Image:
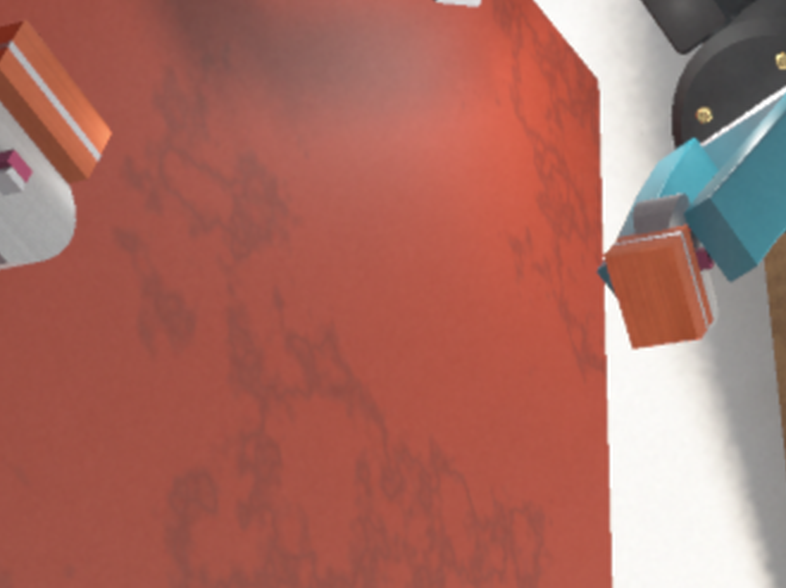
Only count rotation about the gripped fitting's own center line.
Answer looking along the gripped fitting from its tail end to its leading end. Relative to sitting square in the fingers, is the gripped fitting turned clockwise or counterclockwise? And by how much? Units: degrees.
Counterclockwise, 22°

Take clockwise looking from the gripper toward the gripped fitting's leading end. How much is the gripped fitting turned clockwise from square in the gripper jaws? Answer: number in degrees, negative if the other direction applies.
-22

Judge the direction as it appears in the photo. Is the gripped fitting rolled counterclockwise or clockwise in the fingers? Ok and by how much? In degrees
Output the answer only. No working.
Clockwise, 22°

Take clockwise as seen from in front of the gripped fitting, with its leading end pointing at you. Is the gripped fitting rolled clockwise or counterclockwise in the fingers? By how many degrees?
Clockwise, 22°
